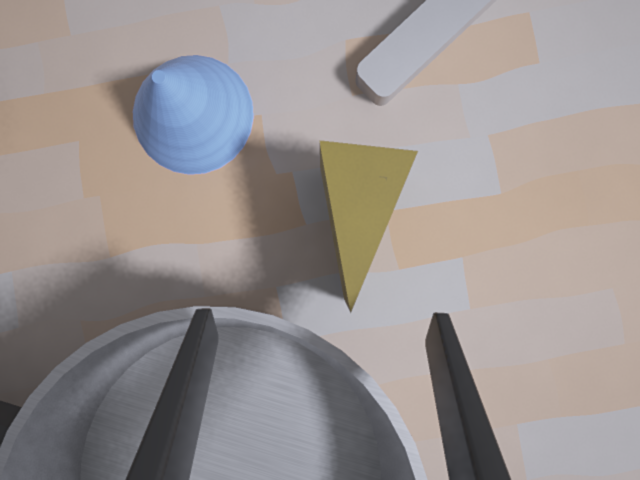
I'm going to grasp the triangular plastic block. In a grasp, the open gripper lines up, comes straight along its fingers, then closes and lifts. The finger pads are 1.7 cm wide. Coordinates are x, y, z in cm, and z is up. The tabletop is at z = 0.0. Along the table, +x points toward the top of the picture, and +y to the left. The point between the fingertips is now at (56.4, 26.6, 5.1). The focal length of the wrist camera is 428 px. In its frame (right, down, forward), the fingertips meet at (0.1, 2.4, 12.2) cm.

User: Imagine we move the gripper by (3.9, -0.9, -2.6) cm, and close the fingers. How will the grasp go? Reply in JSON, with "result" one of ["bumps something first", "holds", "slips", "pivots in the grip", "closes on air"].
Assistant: {"result": "holds"}

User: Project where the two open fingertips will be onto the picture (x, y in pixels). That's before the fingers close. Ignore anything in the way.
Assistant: (260, 200) and (435, 203)

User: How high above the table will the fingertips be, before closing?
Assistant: 2.6 cm

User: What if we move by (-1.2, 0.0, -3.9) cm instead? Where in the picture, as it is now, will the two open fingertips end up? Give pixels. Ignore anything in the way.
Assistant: (241, 340) and (403, 343)

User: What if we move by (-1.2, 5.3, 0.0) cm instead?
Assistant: (30, 365) and (244, 369)

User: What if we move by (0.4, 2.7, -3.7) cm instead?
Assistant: (166, 296) and (330, 299)

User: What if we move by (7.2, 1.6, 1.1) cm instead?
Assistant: (146, 56) and (375, 59)

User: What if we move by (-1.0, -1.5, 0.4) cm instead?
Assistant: (265, 362) and (487, 366)

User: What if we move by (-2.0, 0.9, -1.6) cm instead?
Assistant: (198, 376) and (388, 380)
